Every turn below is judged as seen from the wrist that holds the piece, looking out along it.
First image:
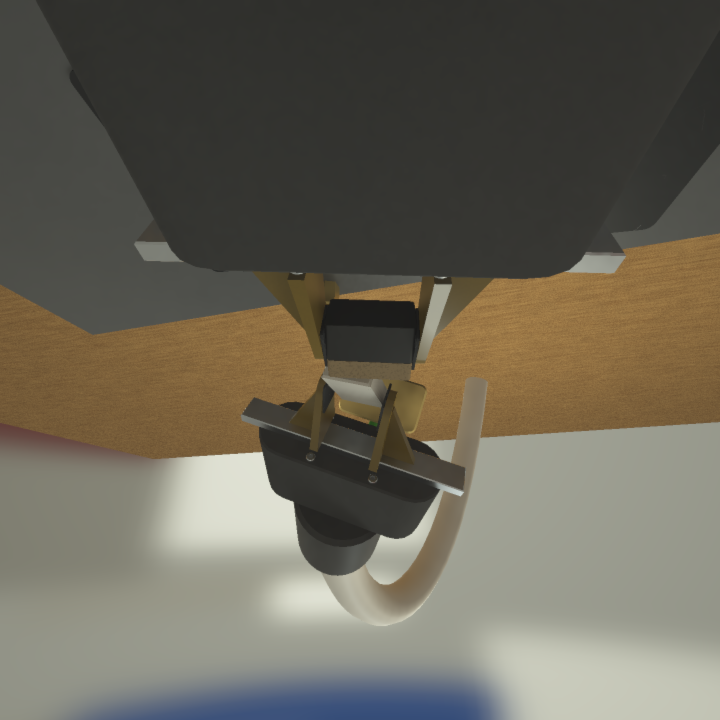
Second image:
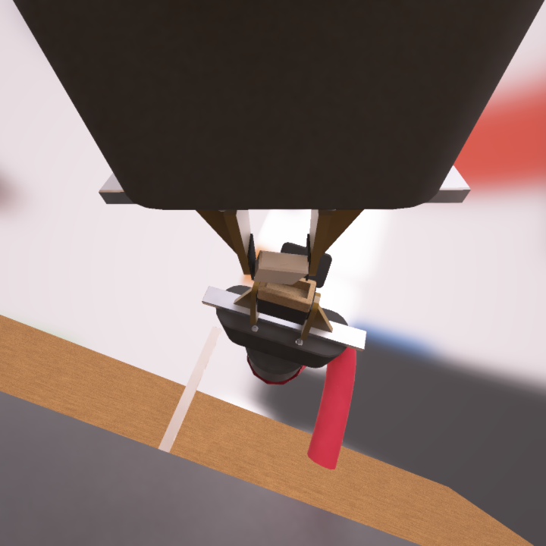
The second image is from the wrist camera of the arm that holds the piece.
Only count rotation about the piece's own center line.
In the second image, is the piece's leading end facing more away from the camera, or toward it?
Away

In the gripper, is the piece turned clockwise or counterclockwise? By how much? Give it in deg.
Clockwise, 3°
